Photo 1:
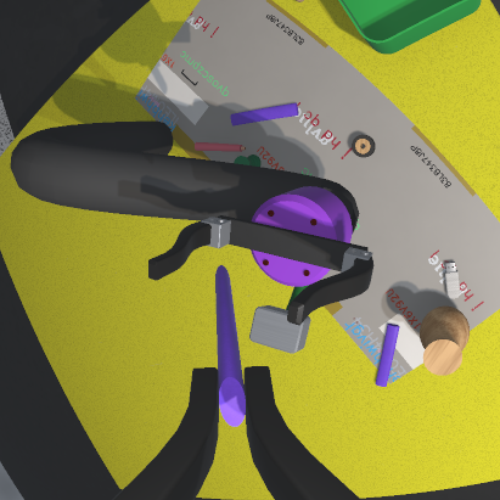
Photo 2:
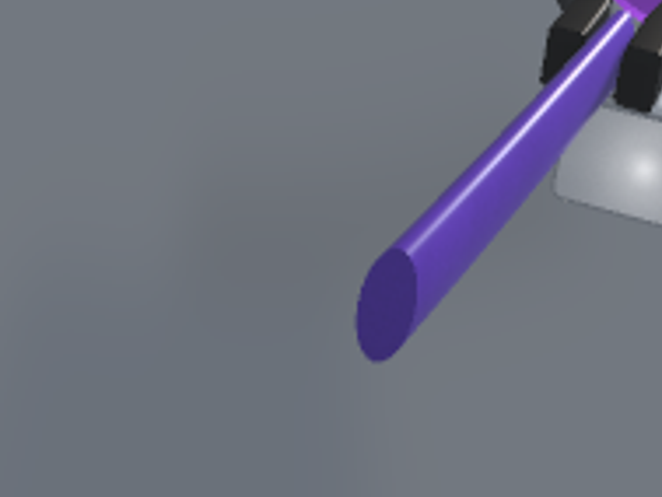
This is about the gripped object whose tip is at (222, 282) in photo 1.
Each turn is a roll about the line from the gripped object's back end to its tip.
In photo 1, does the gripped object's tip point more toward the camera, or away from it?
Away

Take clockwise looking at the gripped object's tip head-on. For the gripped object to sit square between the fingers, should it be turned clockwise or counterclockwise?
Counterclockwise

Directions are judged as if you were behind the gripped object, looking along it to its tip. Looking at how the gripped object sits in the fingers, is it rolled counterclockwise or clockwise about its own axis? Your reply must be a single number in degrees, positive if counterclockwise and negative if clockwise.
4
